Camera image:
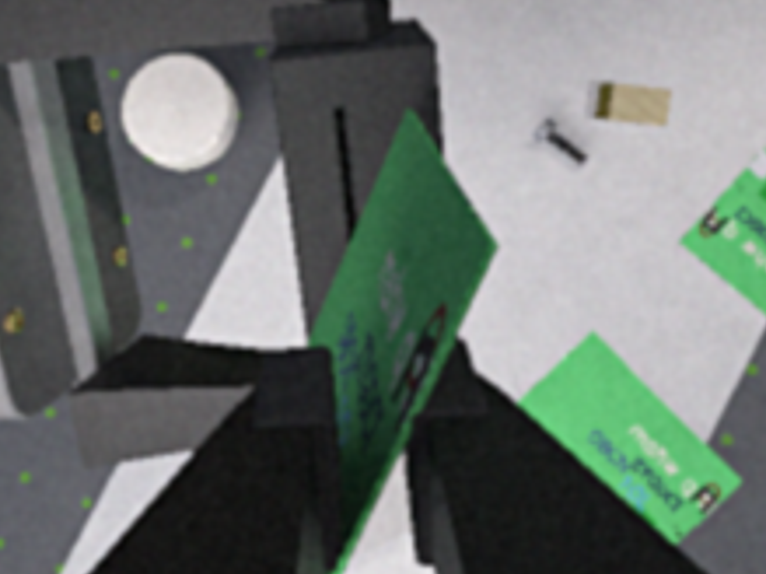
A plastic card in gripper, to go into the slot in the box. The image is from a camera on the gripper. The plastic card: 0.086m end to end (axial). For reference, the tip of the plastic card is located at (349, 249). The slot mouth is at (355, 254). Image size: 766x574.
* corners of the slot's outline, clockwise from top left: (336, 115), (343, 114), (372, 380), (365, 381)
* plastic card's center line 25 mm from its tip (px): (355, 293)
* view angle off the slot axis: 18°
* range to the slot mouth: 18.6 cm
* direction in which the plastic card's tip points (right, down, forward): [-0.06, -0.33, 0.94]
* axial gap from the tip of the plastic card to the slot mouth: 7.2 mm
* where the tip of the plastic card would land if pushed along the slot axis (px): (349, 237)
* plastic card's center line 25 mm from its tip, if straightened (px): (351, 297)
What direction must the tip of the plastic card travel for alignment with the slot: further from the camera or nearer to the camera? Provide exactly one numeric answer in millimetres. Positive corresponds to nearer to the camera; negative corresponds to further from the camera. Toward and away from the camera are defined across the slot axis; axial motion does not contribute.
-3.3
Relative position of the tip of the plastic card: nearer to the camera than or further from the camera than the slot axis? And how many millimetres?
3.3 mm nearer
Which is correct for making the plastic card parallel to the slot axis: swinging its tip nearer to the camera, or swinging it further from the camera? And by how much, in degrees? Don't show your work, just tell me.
1° nearer
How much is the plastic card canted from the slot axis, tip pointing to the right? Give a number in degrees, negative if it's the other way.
-1
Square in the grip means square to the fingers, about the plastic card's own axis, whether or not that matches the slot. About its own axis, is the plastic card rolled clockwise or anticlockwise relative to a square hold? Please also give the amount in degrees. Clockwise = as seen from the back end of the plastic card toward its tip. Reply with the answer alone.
26° clockwise
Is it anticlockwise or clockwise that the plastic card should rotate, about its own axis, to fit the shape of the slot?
anticlockwise
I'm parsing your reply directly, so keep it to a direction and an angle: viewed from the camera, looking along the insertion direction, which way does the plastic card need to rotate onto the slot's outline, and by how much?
counterclockwise 29°
